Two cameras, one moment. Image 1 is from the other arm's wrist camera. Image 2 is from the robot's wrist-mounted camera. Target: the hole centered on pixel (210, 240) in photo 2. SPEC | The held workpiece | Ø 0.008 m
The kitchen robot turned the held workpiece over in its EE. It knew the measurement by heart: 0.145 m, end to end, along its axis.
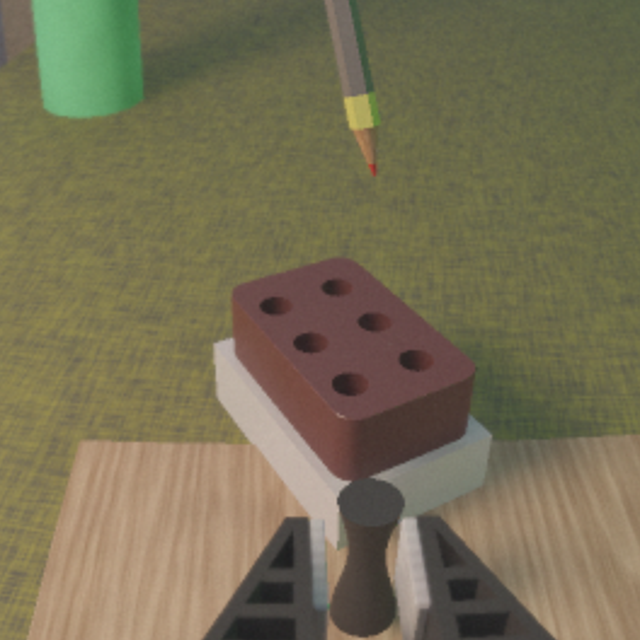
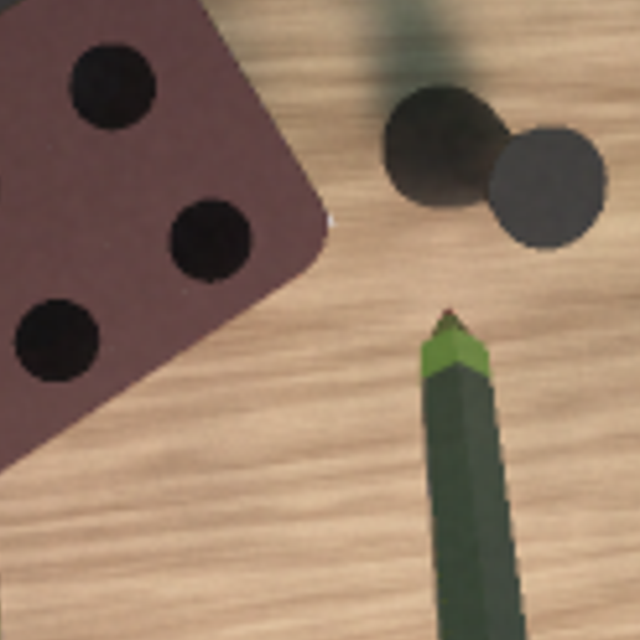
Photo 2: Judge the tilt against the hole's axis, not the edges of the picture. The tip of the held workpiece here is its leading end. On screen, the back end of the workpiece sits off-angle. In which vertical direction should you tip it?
Up
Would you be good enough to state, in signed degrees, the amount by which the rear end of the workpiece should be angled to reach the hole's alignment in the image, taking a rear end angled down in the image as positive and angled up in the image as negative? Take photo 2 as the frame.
-12°
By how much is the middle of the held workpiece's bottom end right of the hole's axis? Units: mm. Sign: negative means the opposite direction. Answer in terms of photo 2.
+9.3
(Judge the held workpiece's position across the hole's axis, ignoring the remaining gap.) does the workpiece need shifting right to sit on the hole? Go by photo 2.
no
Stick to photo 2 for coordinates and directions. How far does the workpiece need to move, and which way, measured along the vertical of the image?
3.9 mm toward the bottom
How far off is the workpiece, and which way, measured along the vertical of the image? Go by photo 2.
3.9 mm toward the top
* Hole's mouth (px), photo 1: [350, 384]
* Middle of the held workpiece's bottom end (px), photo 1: [374, 175]
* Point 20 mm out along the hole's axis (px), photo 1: [352, 332]
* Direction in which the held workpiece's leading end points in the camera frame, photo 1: [0.20, 0.95, 0.24]
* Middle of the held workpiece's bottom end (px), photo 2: [447, 311]
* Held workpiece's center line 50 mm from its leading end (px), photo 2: [470, 532]
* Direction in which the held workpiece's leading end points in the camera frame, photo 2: [-0.04, -0.45, 0.89]
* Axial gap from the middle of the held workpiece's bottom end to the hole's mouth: 76.7 mm
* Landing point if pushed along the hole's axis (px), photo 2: [275, 210]
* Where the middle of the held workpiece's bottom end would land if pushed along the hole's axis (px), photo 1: [363, 403]
